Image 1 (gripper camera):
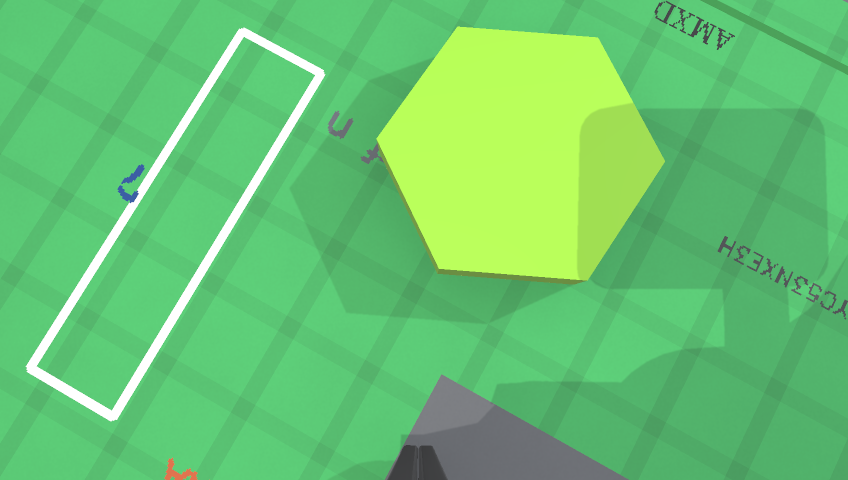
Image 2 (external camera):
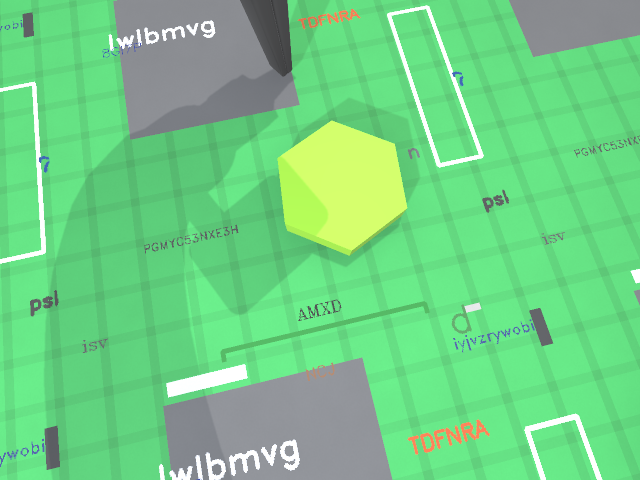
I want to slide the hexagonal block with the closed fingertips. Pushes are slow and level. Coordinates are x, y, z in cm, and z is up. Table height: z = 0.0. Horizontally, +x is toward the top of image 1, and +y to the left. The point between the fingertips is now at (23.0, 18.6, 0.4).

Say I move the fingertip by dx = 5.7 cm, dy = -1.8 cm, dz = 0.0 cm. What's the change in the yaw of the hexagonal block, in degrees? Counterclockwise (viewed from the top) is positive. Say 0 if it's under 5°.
0
